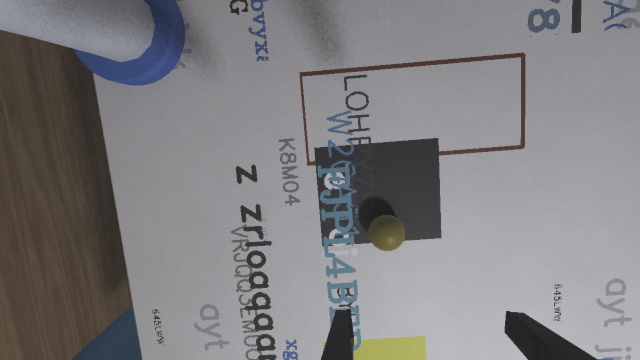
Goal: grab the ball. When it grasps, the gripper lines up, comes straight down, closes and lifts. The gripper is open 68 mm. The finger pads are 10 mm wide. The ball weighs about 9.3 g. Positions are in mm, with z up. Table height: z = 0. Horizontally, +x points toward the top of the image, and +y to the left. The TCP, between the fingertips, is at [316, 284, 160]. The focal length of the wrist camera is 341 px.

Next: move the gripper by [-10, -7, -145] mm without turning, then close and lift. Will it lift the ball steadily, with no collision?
Yes

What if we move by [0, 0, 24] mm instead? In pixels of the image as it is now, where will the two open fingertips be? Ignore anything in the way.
[355, 353] and [538, 356]

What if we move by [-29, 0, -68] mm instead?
[343, 302] and [447, 303]

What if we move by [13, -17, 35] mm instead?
[407, 342] and [613, 345]

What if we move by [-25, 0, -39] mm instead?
[345, 322] and [466, 323]
